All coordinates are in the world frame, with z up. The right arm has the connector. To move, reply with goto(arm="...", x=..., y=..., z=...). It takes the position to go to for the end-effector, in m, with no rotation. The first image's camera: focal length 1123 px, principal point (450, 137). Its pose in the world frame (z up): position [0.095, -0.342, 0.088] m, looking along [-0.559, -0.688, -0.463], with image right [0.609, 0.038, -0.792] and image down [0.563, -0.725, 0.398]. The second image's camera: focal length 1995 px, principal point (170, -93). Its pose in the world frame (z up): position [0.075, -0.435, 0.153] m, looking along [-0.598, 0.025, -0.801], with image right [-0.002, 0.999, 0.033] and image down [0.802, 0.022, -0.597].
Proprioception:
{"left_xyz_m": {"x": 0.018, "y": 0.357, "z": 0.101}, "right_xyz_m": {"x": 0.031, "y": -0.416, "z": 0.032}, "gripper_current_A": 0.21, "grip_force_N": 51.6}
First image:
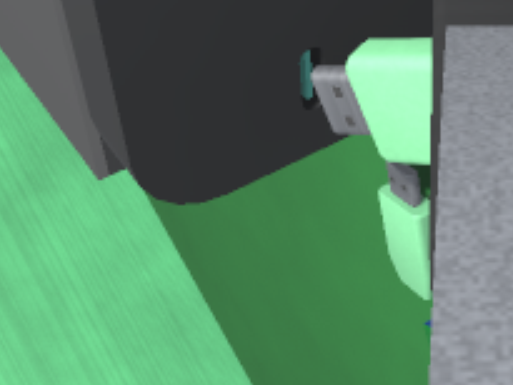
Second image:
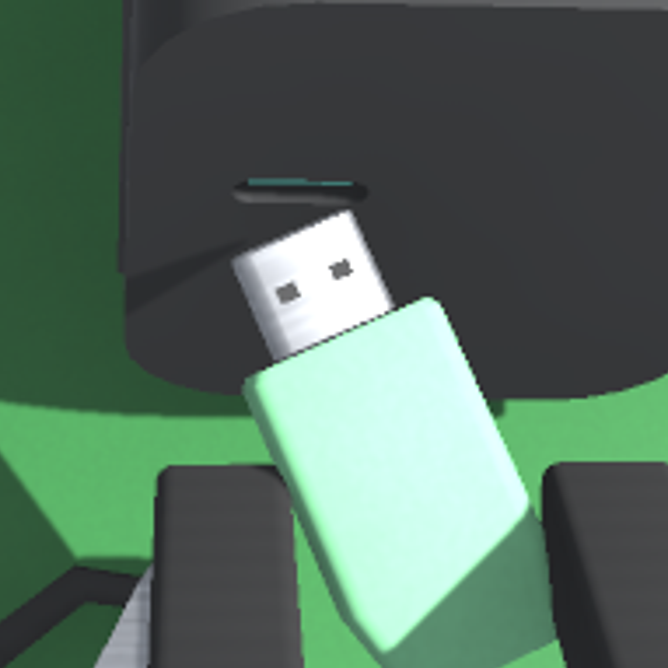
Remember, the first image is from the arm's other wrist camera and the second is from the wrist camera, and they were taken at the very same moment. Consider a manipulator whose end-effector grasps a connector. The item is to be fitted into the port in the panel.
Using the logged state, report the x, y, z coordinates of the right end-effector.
{"x": 0.031, "y": -0.416, "z": 0.032}
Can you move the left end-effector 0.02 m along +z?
goto(arm="left", x=0.018, y=0.357, z=0.121)
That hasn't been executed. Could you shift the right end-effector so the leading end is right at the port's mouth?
goto(arm="right", x=0.028, y=-0.415, z=0.032)
